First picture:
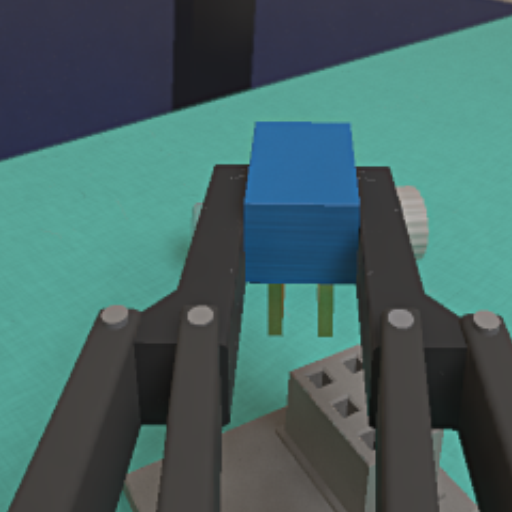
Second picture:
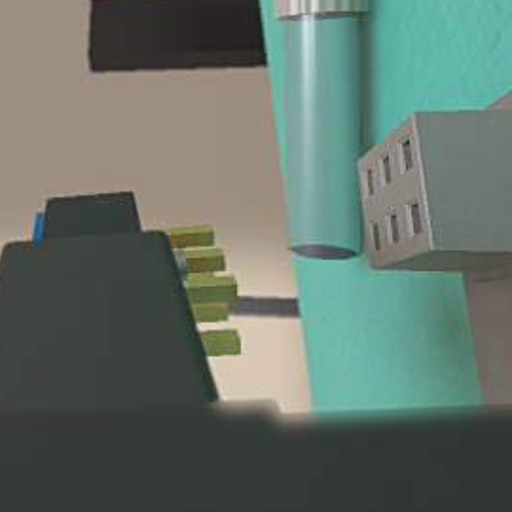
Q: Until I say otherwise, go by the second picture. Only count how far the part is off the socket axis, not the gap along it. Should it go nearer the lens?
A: Yes
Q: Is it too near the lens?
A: No
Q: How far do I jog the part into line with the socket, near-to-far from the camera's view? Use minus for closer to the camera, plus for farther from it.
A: -6.4 mm
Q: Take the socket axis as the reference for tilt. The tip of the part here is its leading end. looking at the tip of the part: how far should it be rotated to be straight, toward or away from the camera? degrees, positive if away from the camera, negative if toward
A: -4°
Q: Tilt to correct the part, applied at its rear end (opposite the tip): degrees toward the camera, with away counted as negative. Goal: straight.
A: -4°
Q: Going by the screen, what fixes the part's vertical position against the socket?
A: Bring it higher
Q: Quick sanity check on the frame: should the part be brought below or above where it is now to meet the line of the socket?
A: Above
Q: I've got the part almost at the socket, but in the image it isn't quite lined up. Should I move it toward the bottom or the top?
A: top
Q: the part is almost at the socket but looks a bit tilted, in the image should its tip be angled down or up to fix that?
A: its tip should be angled down.
